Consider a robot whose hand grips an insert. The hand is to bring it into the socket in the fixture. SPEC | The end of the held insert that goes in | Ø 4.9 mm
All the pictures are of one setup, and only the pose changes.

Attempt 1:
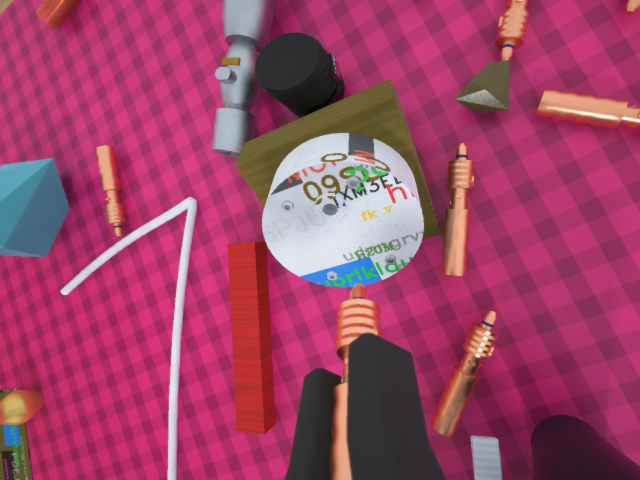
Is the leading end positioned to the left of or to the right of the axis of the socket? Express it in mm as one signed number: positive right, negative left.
10.3

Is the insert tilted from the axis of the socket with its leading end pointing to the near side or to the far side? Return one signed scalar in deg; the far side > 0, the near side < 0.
-5

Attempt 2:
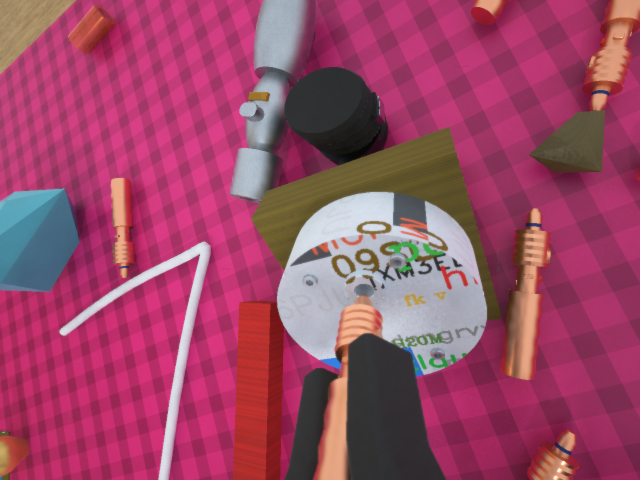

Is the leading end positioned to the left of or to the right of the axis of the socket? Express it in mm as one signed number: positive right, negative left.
0.0

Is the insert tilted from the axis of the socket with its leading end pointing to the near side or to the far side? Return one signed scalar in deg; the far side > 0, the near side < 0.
0

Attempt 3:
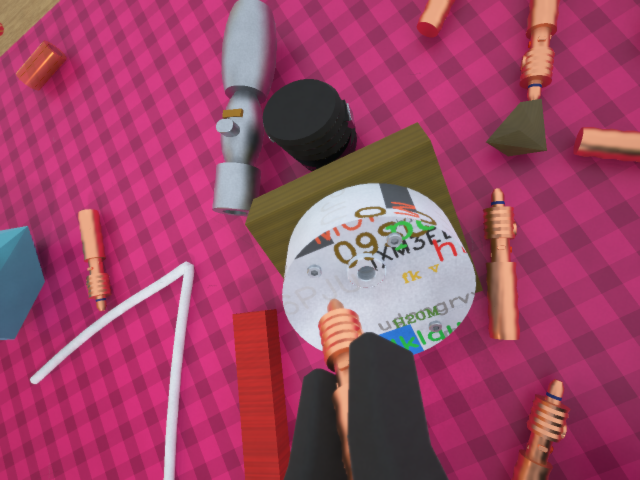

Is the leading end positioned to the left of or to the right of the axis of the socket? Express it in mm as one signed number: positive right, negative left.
-10.5

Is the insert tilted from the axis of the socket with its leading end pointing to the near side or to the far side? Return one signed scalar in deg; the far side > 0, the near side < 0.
-4

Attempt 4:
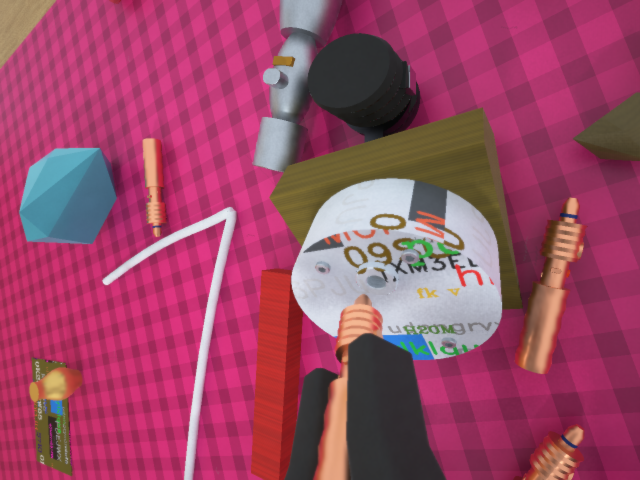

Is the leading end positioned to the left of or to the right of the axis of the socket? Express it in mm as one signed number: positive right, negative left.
-2.4

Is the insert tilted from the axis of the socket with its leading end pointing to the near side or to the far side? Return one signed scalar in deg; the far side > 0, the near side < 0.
9

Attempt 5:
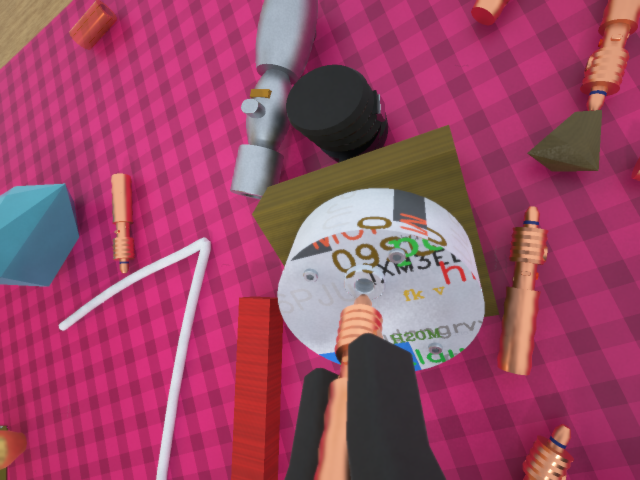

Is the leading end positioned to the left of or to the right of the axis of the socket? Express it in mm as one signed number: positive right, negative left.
0.2

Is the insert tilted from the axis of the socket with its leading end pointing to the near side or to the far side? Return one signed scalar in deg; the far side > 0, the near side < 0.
0

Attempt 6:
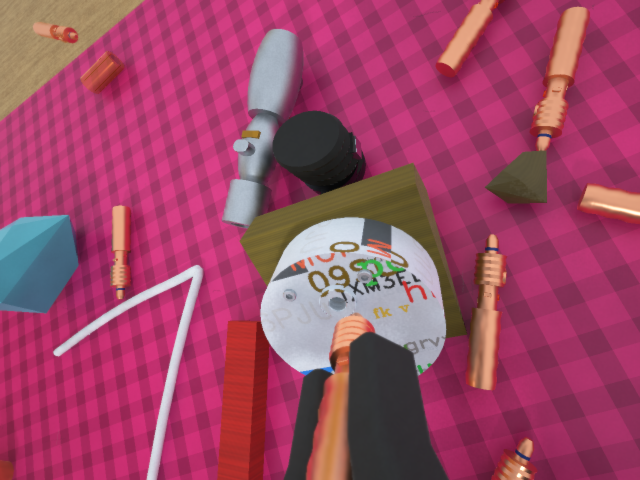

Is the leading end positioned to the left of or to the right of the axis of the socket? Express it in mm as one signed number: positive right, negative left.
6.5

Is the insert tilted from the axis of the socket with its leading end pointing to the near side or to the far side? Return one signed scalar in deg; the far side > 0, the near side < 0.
8

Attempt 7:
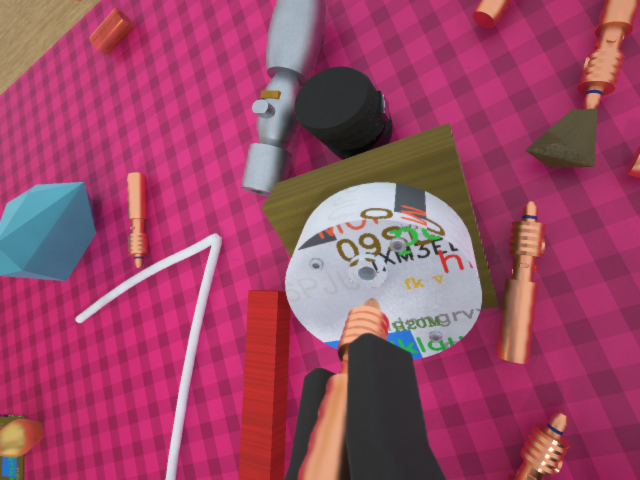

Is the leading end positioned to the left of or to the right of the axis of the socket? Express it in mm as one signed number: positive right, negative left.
2.8

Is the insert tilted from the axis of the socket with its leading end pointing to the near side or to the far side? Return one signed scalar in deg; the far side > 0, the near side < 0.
2
